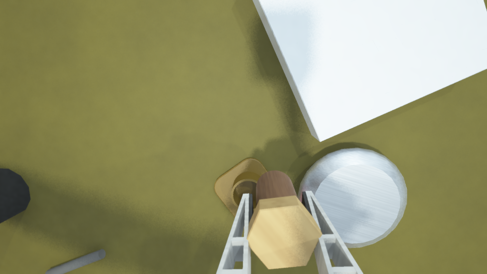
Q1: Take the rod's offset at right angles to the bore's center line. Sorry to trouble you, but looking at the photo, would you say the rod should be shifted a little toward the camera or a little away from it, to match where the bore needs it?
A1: away
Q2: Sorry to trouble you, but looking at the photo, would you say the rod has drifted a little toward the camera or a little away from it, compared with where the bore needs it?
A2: toward
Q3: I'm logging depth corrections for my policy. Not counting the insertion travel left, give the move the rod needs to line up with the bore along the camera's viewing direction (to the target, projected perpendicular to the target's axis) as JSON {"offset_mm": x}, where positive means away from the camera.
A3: {"offset_mm": 18.9}
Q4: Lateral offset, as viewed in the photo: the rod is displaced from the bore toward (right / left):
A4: Right
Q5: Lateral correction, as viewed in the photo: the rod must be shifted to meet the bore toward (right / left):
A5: Left
